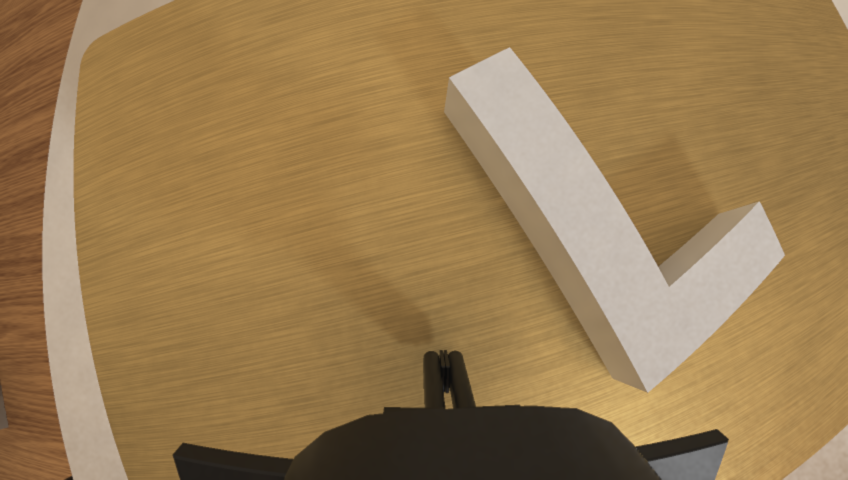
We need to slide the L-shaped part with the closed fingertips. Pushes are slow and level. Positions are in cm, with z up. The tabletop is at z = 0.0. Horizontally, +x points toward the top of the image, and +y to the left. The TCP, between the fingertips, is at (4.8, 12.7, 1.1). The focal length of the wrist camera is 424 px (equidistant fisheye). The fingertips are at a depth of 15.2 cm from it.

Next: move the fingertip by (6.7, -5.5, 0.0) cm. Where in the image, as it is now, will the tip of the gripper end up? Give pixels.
(579, 186)

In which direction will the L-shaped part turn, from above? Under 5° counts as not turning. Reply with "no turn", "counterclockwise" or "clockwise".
clockwise

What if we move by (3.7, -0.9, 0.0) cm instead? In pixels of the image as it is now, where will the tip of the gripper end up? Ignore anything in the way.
(467, 262)

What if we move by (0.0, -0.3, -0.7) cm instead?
(450, 359)

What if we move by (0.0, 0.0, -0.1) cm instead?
(442, 362)
